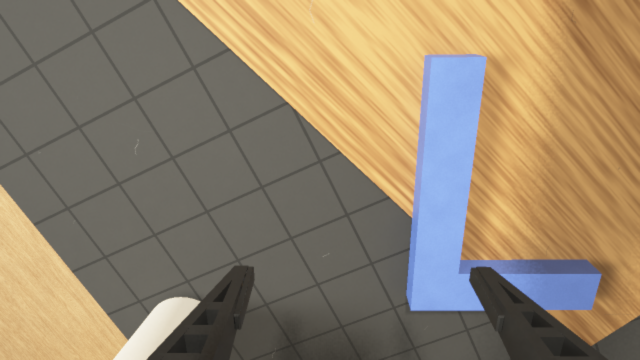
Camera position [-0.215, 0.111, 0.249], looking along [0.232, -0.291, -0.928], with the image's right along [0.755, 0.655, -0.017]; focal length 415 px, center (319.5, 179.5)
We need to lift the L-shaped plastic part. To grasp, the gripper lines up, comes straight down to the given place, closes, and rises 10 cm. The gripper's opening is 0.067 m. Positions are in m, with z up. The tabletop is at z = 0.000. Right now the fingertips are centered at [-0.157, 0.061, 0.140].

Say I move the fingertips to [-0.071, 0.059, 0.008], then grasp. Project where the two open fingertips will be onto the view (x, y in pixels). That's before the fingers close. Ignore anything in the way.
[388, 232] and [491, 232]

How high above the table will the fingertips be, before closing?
0.008 m

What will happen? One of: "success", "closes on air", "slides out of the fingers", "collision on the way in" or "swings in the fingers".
success

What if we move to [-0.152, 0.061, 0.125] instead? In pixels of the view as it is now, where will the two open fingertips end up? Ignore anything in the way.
[273, 257] and [466, 257]

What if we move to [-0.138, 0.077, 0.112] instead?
[330, 232] and [511, 232]
